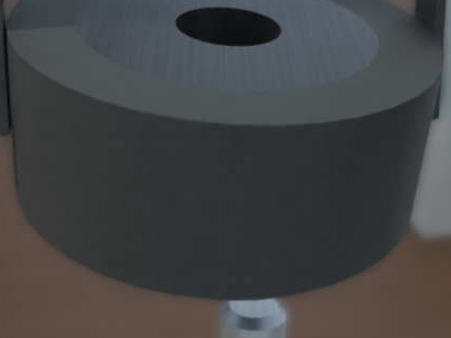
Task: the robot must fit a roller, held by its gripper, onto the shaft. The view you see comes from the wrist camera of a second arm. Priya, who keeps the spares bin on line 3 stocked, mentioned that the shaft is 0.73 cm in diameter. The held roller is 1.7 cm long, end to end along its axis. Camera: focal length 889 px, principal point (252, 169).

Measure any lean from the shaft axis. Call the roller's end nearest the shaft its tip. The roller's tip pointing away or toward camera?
away
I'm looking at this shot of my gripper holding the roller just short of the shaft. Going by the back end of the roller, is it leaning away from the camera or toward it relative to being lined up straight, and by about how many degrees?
Toward the camera, 8°
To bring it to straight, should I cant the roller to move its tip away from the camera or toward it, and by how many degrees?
Tip toward the camera, 8°
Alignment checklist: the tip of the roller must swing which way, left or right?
right
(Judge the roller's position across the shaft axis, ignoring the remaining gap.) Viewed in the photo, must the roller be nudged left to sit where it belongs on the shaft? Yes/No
No
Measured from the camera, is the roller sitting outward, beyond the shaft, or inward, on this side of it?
Inward
